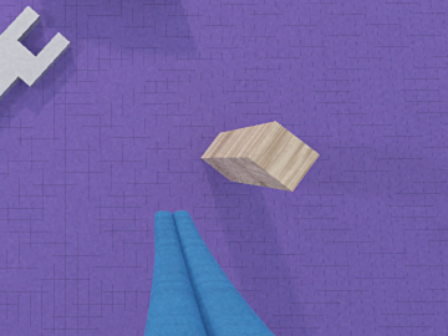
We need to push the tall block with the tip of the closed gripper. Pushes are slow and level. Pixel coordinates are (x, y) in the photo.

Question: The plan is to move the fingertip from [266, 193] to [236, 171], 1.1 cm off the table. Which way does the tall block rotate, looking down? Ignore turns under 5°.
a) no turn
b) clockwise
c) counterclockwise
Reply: b
